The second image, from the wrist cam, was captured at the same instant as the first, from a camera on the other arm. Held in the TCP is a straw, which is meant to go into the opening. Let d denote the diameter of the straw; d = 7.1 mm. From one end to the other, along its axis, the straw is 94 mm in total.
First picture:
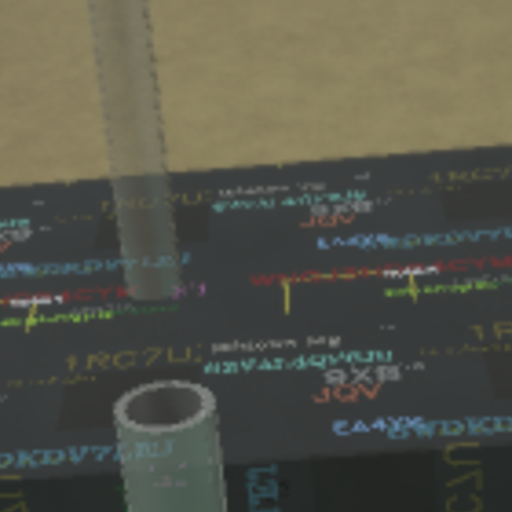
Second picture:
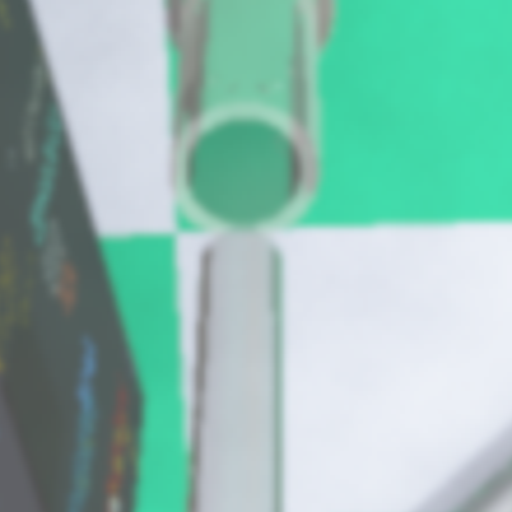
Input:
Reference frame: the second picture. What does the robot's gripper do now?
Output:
It's lined up and straight, so push it straight in.
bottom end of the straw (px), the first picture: (154, 287)
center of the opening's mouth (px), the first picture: (164, 406)
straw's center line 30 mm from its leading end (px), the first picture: (125, 60)
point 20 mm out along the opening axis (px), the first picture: (147, 269)
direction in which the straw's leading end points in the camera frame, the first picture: [0.10, 0.88, 0.46]
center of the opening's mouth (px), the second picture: (243, 172)
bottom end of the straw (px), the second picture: (241, 265)
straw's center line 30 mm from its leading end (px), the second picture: (236, 471)
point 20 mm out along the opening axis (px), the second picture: (239, 288)
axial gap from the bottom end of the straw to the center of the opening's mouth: 17.5 mm
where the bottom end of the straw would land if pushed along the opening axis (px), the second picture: (245, 165)
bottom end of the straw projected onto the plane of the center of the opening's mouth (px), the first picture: (169, 406)
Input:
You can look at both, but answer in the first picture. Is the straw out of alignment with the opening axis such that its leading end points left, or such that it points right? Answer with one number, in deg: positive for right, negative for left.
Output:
0
